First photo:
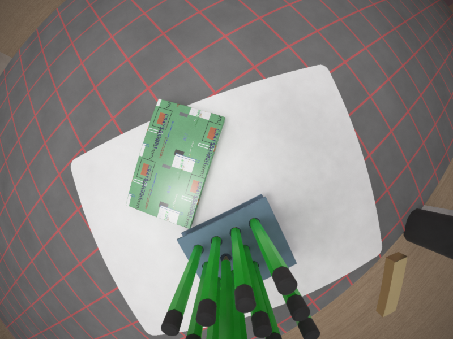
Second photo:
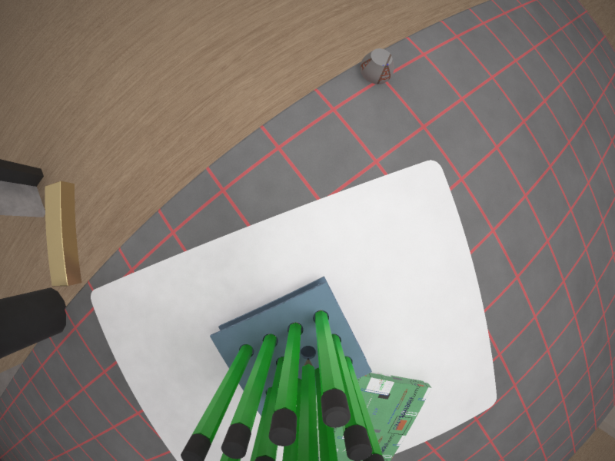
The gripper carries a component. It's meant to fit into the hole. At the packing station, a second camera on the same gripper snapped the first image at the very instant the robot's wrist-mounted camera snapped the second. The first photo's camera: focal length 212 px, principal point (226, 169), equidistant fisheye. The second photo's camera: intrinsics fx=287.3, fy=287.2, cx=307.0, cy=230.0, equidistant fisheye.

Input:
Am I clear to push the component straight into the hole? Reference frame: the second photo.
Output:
Not yet. Shift the component 4 mm towards the camera. Then push it straight in.
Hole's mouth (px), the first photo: (225, 258)
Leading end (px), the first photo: (225, 255)
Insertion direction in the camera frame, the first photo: [0.00, 0.00, 1.00]
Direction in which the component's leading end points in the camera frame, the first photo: [0.00, -0.03, 1.00]
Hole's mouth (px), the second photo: (308, 352)
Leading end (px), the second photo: (308, 358)
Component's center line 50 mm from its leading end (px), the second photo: (308, 394)
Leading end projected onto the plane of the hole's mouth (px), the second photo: (308, 357)
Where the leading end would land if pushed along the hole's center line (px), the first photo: (225, 254)
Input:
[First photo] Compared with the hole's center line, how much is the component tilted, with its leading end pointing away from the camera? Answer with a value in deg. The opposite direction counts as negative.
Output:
-2
